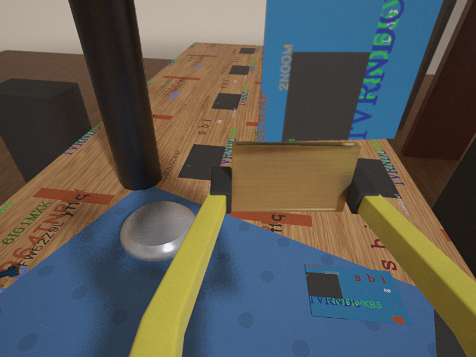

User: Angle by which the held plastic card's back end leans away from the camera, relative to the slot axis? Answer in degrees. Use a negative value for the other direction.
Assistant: -1

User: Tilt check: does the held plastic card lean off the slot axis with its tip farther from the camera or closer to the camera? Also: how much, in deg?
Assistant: 1 degree farther

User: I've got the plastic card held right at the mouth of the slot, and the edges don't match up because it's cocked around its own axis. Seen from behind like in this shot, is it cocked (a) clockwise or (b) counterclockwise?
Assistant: b

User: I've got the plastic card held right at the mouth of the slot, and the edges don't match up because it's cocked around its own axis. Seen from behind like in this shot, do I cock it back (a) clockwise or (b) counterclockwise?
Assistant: a

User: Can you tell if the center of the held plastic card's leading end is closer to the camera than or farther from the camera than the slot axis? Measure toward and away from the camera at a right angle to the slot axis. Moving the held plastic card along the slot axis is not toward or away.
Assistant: Closer
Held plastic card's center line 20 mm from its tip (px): [338, 86]
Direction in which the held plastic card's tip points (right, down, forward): [-0.02, 0.84, 0.54]
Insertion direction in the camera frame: [-0.02, 0.85, 0.53]
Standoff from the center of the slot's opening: 10.7 mm
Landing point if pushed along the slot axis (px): [321, 164]
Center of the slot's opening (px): [295, 144]
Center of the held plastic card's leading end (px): [326, 140]
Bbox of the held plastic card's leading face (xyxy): [260, 138, 390, 142]
